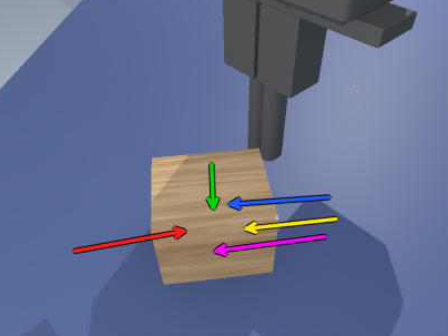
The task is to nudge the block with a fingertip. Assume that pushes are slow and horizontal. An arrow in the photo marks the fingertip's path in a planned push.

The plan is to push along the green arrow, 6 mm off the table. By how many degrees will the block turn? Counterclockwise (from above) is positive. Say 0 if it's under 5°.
0
